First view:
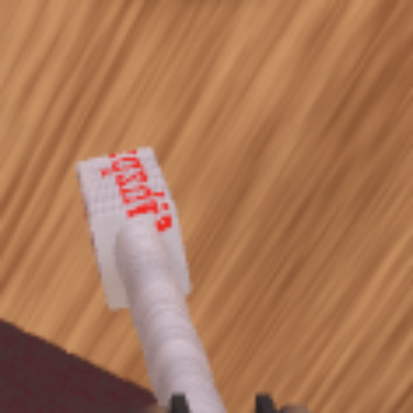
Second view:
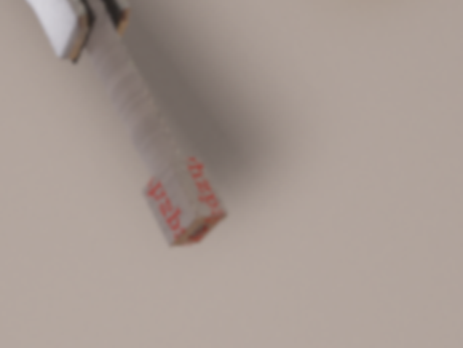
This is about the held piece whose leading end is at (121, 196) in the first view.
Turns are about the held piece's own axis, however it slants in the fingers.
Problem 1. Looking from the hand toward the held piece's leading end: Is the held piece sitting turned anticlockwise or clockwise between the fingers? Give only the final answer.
anticlockwise

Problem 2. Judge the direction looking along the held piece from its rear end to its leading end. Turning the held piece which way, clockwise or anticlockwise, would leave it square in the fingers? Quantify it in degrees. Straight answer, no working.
13° clockwise

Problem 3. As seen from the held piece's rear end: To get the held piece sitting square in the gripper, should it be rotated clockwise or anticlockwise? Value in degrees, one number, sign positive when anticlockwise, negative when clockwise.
-13

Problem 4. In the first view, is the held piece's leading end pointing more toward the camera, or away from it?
away

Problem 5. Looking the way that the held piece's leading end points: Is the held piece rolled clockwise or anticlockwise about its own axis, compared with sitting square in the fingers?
anticlockwise
